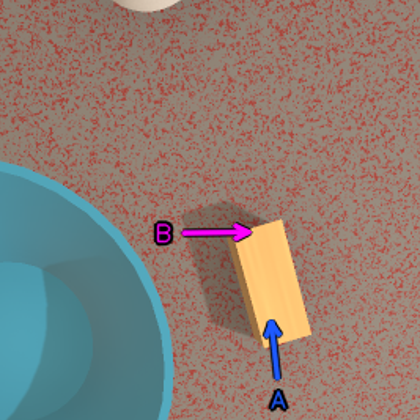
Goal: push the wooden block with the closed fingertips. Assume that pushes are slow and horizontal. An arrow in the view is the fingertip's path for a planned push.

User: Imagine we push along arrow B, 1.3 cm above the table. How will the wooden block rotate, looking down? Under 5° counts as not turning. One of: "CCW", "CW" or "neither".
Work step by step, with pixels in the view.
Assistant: The push goes from (184, 233) to (248, 232).
In the view, it goes mostly right.
The center of mass is at (267, 283).
The push's line passes above the center of mass.
Pushing right, above the center of mass, turns it clockwise.
Answer: CW
